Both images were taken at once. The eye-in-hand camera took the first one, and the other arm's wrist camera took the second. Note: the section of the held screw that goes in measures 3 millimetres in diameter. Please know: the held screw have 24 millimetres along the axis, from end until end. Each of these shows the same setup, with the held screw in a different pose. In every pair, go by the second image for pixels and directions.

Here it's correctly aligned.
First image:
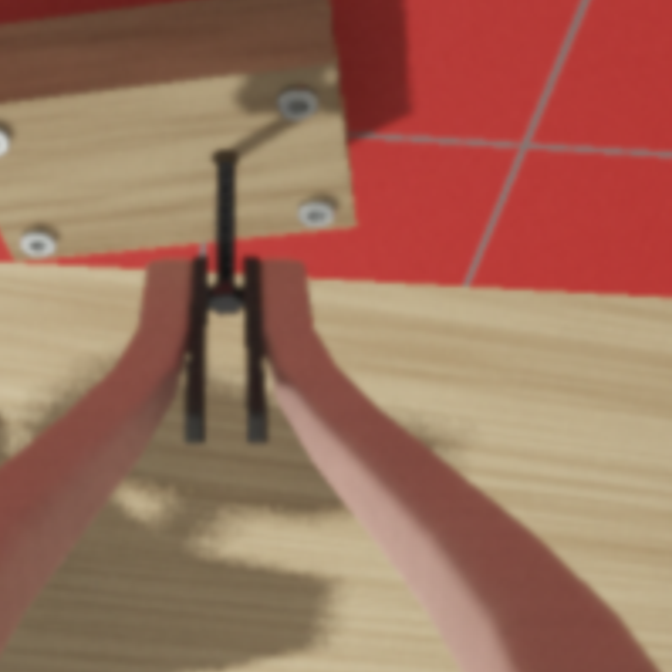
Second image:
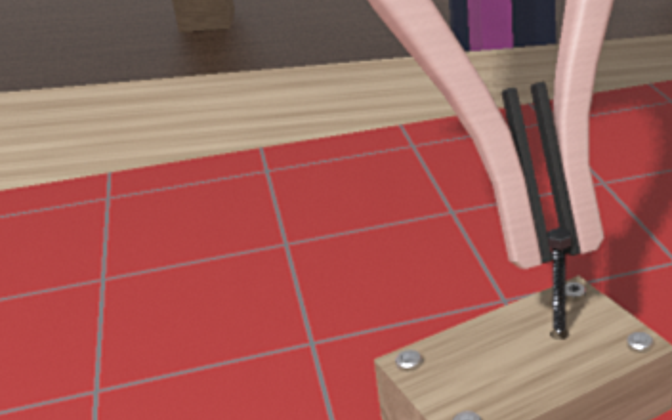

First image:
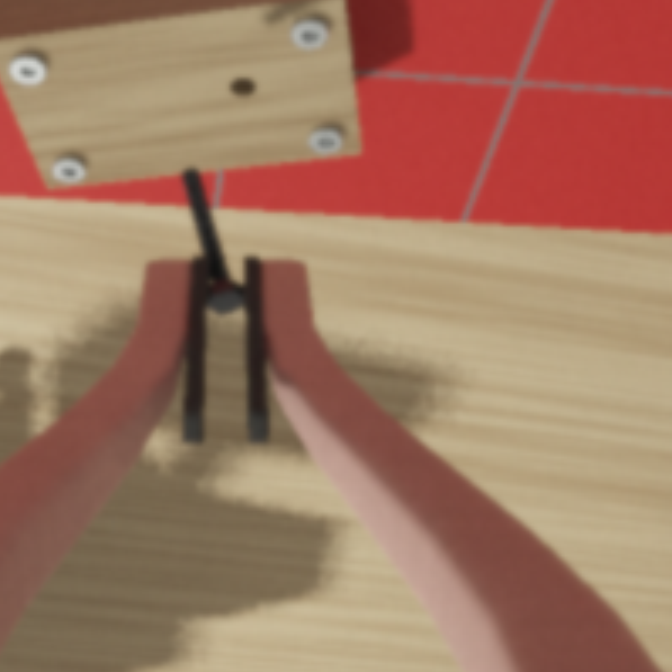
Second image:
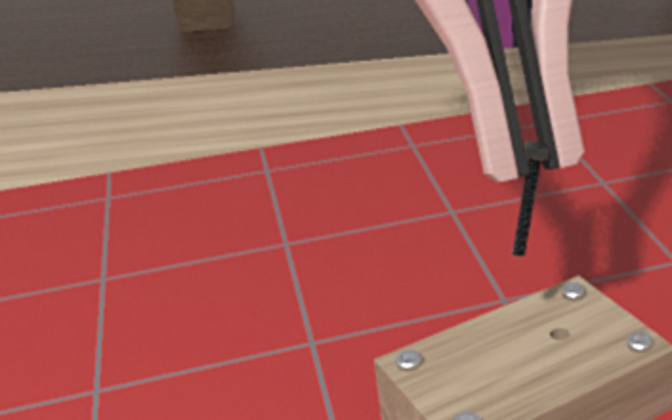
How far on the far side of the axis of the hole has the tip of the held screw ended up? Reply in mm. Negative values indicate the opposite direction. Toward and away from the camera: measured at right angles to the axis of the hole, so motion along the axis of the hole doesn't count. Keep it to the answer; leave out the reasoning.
-0.3
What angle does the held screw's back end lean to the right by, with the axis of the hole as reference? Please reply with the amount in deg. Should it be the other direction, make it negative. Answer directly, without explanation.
10
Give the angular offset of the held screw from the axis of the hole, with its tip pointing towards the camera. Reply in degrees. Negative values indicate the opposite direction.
8
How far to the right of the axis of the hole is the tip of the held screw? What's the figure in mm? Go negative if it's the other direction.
-8.4
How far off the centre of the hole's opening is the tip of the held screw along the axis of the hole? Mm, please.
20.9 mm

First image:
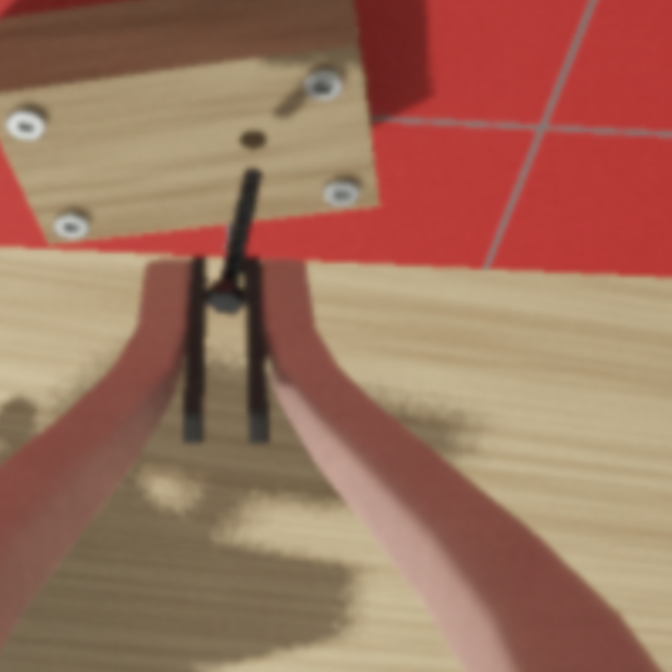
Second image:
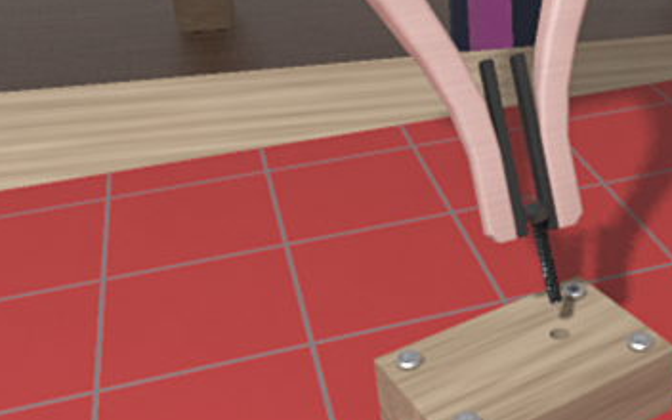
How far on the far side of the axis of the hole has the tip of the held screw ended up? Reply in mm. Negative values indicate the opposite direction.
1.3
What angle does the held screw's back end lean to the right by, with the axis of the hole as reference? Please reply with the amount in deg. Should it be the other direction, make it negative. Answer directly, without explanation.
-10
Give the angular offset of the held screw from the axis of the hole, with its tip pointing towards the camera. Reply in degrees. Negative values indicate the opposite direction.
-2
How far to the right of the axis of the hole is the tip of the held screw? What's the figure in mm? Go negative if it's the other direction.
-0.8
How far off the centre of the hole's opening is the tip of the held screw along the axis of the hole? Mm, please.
8.0 mm

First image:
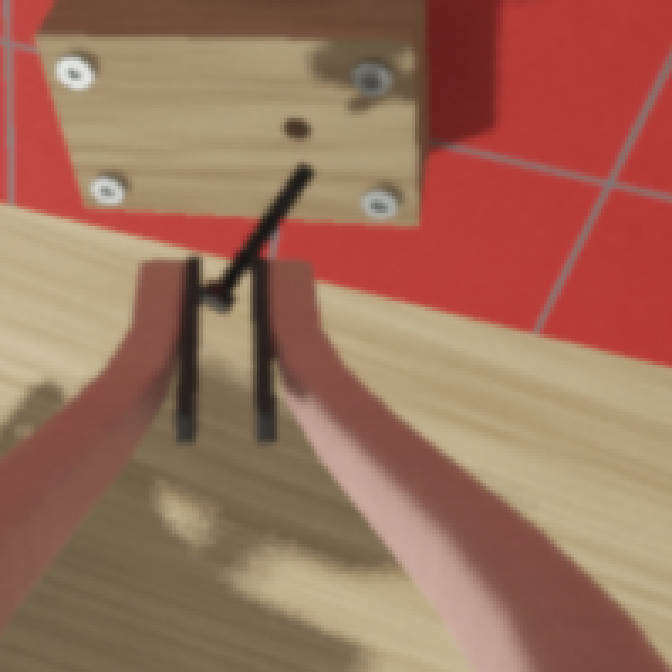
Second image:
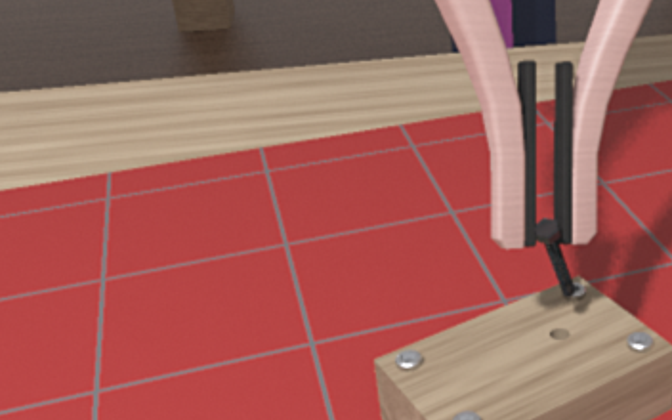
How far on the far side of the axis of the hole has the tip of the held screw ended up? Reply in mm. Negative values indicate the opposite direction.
2.6
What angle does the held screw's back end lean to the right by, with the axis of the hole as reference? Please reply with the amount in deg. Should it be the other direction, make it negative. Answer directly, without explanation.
-11
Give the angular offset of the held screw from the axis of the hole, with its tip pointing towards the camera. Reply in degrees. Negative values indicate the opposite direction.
-23
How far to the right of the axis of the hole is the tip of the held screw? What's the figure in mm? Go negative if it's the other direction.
2.1
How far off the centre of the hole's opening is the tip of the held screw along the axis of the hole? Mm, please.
9.5 mm

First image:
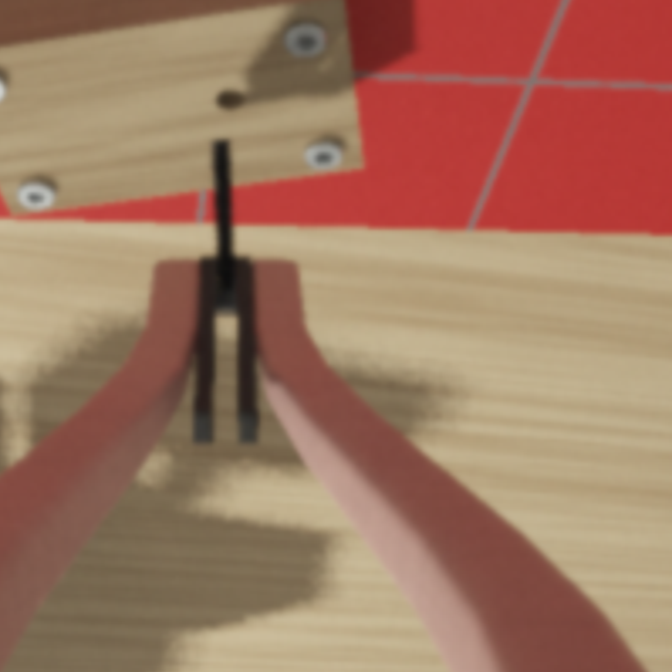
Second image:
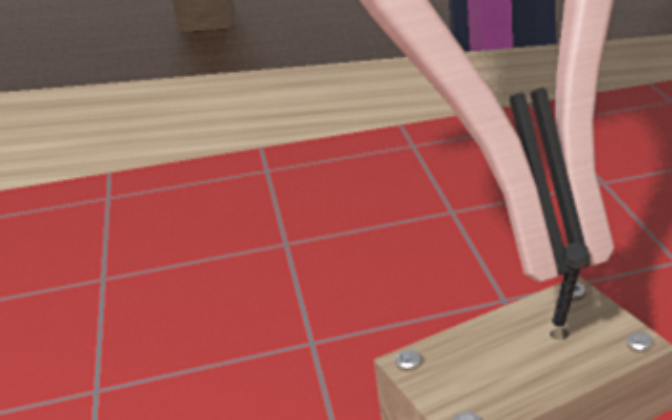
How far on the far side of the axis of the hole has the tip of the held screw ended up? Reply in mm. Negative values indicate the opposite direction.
-2.9
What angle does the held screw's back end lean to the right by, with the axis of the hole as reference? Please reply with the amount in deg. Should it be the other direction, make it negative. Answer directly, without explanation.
9
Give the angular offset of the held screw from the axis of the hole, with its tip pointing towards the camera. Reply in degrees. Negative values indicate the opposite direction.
-18
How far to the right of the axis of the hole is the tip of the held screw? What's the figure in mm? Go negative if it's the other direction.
-0.2
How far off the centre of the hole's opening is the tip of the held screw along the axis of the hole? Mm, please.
5.4 mm
